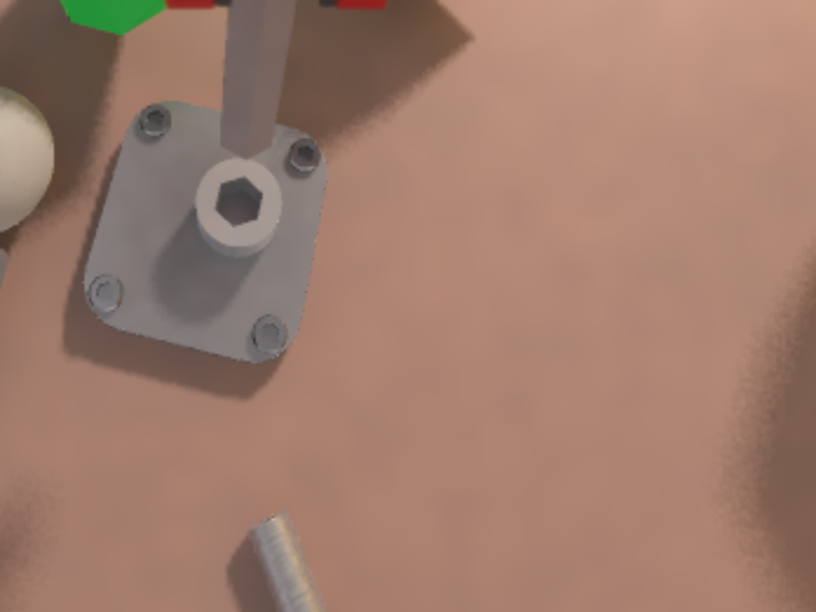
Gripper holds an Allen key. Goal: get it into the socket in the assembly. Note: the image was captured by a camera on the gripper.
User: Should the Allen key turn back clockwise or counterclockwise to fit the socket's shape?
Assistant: clockwise

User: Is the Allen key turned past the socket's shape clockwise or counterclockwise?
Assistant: counterclockwise

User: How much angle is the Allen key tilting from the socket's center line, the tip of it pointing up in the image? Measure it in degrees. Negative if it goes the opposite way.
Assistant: -8

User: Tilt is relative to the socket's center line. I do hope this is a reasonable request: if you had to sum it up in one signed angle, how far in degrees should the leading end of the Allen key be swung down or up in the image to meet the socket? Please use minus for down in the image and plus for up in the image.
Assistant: +8°

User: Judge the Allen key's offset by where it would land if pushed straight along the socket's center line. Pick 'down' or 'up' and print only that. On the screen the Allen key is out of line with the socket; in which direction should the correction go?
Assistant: down

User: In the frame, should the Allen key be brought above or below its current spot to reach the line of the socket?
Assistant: Below
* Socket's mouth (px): [239, 201]
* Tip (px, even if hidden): [245, 134]
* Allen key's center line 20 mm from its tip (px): [252, 74]
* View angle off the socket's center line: 12°
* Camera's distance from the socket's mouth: 18.1 cm
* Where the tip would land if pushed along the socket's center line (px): [241, 185]
